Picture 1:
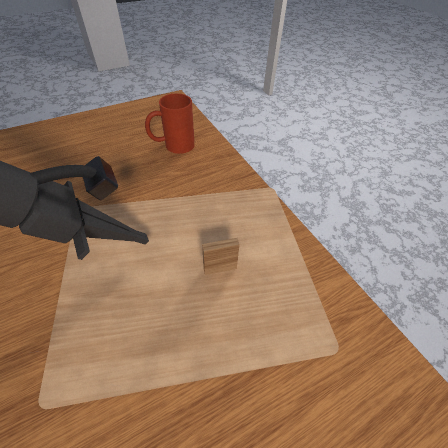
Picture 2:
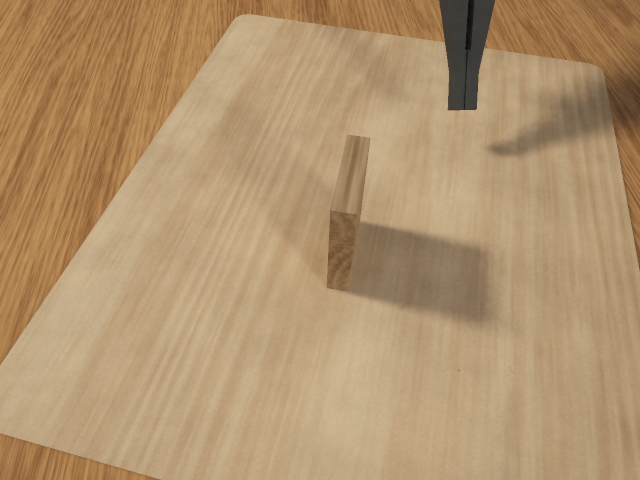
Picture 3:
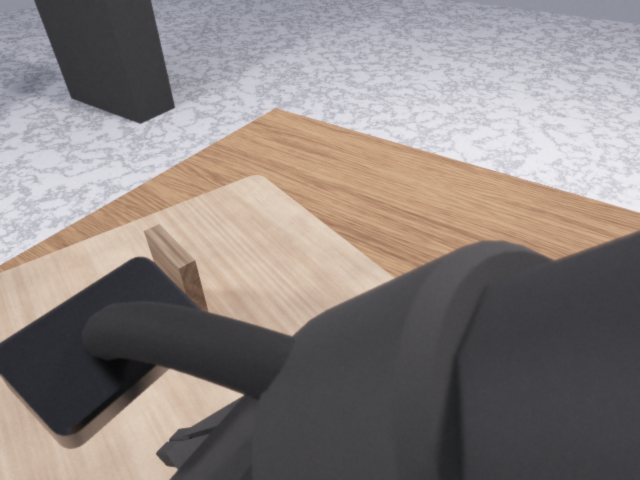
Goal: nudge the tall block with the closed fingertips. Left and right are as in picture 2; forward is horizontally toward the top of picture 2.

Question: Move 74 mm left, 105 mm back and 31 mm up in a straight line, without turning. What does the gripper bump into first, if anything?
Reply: The tall block
